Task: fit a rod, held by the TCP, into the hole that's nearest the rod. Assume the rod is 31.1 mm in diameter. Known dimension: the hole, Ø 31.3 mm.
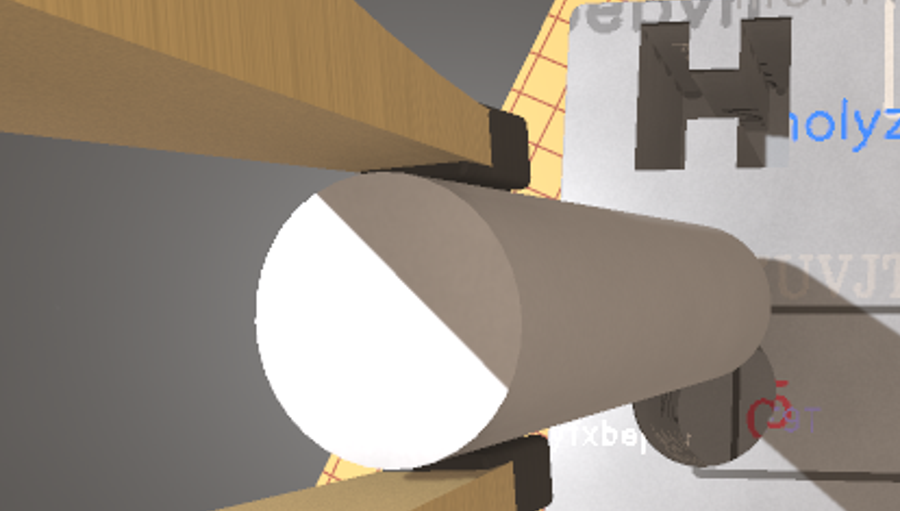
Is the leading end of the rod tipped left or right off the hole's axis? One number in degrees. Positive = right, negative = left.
4.7

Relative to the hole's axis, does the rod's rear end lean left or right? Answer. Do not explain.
left

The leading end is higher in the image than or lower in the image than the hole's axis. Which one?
higher

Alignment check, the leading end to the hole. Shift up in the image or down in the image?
down

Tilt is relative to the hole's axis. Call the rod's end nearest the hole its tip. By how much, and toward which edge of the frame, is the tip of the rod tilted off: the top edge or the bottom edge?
11.1° toward the top edge

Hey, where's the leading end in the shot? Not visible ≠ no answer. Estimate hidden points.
[695, 303]

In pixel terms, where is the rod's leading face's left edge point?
[622, 305]

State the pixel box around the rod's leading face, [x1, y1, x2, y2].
[623, 225, 770, 379]

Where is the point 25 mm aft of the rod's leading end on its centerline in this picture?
[654, 305]

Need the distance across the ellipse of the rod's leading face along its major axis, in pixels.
155

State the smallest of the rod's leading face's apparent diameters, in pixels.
147

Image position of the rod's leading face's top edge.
[691, 225]

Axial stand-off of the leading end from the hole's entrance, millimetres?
Can't tell exactly from nearly end-on: about 3 to 28 mm. A look from the side would settle it.

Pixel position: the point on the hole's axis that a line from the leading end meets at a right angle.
[686, 385]

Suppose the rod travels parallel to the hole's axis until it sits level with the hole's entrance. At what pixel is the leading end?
[711, 315]
